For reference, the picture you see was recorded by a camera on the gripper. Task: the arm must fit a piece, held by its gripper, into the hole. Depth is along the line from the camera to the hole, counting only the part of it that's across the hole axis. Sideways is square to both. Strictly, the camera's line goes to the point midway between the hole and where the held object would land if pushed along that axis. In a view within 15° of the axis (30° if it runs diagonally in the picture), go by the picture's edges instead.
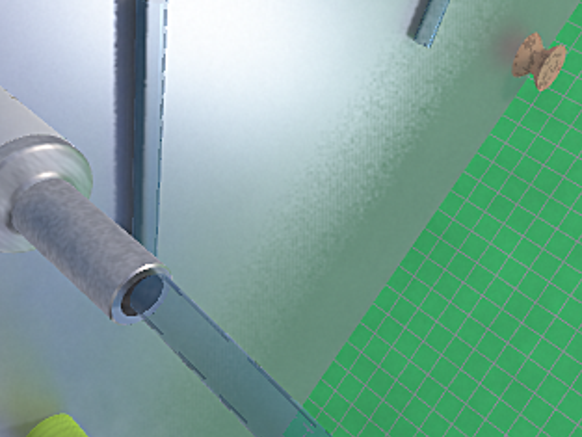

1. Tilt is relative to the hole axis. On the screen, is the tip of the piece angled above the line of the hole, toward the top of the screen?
Yes

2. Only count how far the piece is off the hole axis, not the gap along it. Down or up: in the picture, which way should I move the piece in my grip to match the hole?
down

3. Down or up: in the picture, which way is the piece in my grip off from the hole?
up

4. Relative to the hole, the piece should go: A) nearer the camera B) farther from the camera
B

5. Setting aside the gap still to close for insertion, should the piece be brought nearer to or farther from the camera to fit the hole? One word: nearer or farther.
farther

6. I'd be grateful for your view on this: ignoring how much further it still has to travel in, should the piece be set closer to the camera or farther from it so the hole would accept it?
farther

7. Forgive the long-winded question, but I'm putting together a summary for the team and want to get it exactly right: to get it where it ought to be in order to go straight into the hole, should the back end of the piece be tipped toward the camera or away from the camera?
Away
